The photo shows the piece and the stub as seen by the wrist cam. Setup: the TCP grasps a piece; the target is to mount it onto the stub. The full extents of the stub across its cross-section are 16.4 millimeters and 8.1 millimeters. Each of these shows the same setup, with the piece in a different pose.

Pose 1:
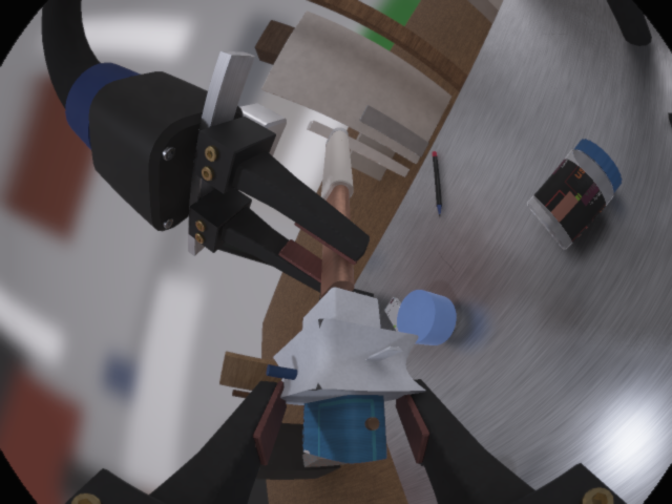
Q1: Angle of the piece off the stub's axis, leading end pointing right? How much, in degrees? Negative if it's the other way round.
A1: 0
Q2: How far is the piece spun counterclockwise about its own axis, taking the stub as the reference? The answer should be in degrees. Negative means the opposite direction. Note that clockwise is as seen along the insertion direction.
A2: 0

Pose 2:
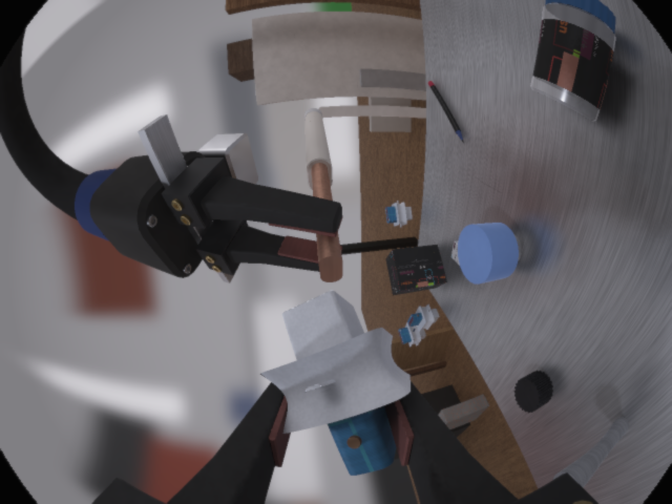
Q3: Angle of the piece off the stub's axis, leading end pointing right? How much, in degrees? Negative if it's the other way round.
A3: -14
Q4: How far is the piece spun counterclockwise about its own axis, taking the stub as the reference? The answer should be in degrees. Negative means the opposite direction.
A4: 19

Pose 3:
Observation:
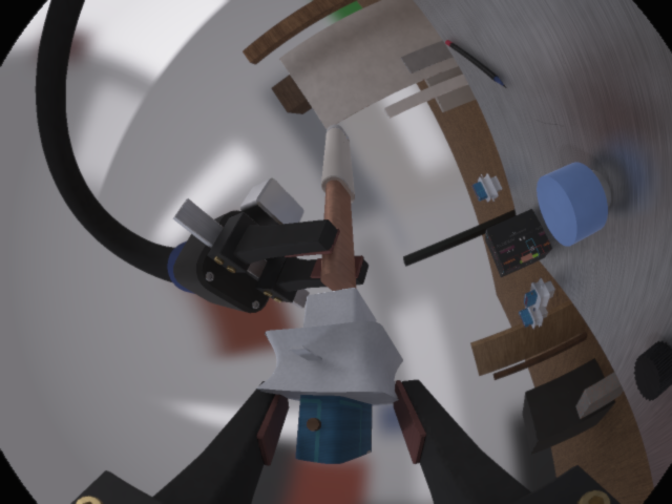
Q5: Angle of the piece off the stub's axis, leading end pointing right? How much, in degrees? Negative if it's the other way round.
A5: 3
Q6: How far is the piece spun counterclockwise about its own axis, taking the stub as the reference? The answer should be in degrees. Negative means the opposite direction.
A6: -11
